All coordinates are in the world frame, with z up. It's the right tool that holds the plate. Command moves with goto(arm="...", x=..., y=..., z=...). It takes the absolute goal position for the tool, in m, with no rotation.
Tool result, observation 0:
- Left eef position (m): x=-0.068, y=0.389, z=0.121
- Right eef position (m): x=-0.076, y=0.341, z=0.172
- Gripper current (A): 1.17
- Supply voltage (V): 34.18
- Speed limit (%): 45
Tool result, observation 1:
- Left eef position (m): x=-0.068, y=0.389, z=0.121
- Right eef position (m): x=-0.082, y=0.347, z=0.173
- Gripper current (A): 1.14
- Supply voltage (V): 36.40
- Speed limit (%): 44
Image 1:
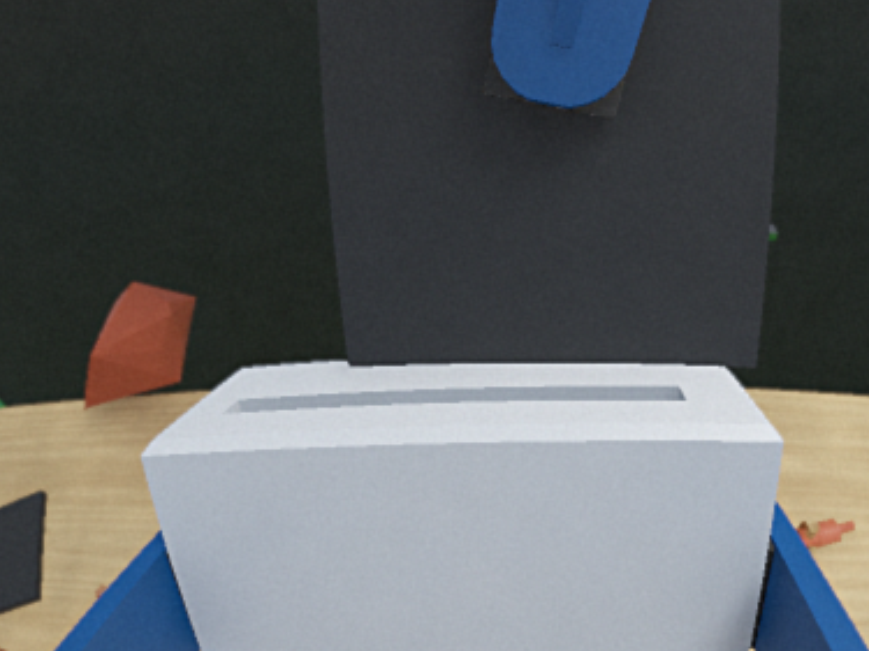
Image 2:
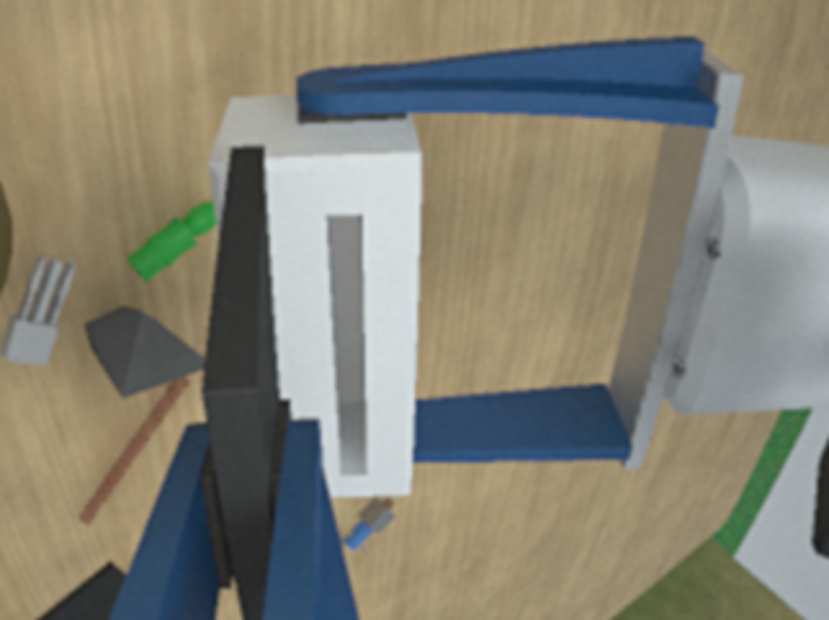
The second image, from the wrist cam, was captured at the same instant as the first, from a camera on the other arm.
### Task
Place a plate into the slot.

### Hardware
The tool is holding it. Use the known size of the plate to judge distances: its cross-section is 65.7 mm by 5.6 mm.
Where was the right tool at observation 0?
x=-0.076, y=0.341, z=0.172
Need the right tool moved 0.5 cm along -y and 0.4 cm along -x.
goto(arm="right", x=-0.086, y=0.342, z=0.173)
